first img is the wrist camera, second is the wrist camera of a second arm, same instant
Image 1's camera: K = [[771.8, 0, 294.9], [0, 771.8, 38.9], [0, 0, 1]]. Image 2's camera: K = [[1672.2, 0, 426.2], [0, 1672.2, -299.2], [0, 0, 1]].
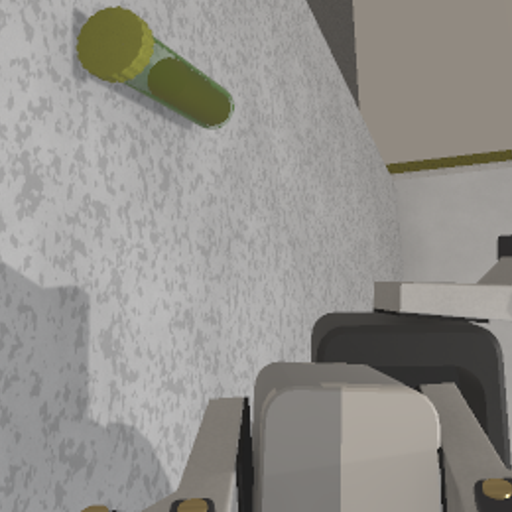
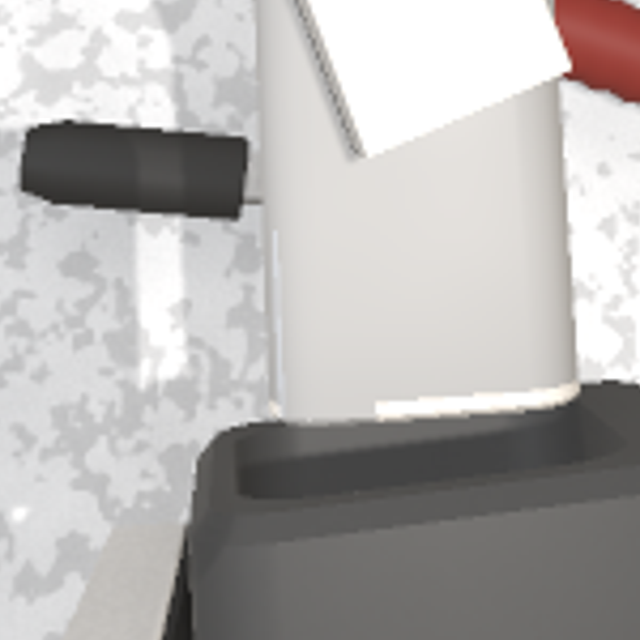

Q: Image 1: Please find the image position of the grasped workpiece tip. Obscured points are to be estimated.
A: [317, 433]
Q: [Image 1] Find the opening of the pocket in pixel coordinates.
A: [416, 443]
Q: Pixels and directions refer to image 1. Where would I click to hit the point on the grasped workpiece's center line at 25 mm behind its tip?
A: [330, 454]
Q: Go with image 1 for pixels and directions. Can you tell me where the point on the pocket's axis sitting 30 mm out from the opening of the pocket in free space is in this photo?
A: [439, 475]
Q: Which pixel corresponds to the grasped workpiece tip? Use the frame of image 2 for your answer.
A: [419, 382]
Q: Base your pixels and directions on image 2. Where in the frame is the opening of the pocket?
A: [419, 442]
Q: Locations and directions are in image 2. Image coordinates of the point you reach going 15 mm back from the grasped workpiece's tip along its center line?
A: [411, 236]
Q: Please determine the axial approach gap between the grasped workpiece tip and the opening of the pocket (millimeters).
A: 1.7
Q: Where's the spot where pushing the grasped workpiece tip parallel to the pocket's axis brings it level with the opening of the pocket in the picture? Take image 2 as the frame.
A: [420, 398]
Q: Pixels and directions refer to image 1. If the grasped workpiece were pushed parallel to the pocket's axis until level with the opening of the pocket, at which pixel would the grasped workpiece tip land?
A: [317, 432]
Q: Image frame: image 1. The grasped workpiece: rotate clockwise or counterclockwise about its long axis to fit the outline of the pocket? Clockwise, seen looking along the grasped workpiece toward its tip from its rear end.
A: Counterclockwise
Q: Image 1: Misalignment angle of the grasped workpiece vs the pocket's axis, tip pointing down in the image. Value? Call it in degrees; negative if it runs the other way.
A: 2
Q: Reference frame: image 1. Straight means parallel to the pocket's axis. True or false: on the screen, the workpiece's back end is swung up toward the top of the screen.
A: True
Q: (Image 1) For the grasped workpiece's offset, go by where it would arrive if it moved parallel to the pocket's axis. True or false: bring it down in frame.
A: True
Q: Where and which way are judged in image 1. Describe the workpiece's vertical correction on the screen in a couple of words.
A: Move it down
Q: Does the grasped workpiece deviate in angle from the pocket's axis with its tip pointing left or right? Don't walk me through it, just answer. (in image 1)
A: Left
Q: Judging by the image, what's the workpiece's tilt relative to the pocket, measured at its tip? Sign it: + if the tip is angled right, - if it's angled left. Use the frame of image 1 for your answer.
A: -4°
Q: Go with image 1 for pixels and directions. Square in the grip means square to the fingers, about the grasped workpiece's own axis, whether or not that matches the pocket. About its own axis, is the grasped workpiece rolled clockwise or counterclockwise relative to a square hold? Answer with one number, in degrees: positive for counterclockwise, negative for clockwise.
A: -6
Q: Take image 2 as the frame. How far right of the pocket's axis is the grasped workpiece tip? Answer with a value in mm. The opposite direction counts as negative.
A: 0.5
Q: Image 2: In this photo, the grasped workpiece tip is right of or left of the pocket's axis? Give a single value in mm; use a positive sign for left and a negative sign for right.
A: -0.5
